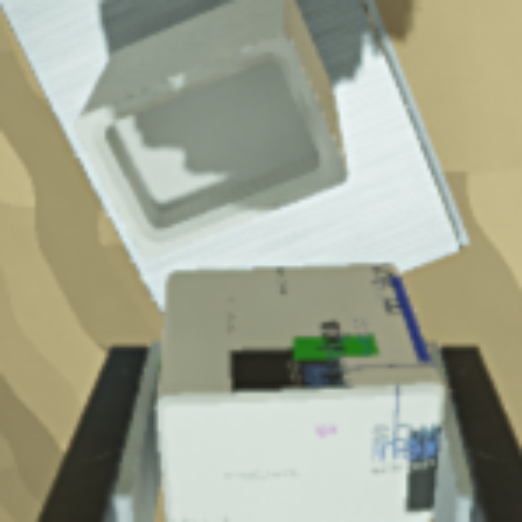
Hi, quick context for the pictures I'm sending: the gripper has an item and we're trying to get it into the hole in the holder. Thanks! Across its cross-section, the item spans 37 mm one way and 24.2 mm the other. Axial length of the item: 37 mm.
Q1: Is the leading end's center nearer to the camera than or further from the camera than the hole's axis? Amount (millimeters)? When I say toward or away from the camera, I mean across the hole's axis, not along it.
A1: 12.4 mm further
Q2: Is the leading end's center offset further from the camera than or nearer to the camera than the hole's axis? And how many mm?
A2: 12.4 mm further
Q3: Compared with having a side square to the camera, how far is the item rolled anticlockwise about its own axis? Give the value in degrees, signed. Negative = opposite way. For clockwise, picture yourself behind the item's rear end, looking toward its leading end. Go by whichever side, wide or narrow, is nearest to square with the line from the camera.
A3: -6
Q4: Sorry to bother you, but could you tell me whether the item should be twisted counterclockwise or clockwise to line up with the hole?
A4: Counterclockwise
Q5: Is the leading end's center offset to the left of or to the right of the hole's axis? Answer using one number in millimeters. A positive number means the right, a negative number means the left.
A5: 14.5
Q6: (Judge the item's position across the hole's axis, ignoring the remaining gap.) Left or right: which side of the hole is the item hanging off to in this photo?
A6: right
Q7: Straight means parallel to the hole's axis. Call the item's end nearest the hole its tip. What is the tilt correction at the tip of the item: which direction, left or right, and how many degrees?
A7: Right, 3°
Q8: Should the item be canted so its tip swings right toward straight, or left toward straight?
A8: Right
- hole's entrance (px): [211, 151]
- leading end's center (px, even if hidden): [283, 329]
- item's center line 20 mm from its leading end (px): [292, 398]
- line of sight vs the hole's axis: 22°
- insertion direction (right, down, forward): [-0.02, -0.37, 0.93]
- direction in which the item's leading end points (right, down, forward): [-0.08, -0.35, 0.93]
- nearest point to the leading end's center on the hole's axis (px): [196, 257]
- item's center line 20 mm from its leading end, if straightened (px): [284, 401]
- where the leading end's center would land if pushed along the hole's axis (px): [281, 213]
